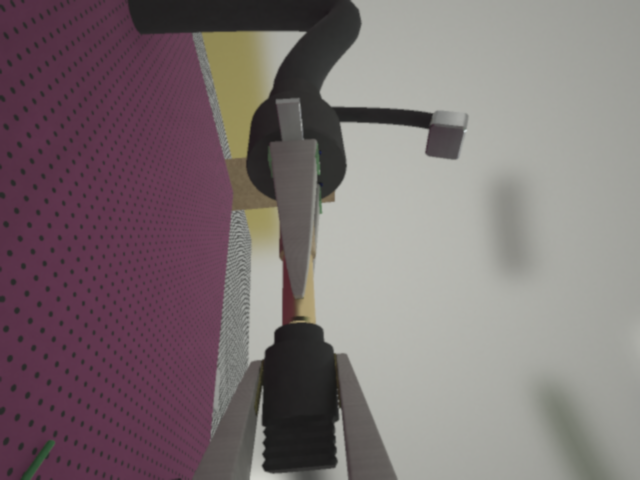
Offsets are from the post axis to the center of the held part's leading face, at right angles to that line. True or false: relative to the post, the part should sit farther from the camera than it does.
True

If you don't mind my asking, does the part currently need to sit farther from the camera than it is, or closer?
farther

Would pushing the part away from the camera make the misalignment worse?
No
